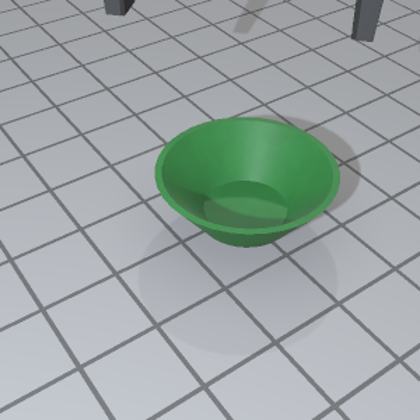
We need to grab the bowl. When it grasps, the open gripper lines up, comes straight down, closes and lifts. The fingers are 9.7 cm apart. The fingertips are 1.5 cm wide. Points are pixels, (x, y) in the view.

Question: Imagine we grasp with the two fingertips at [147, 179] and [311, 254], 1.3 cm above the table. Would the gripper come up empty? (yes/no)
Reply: no
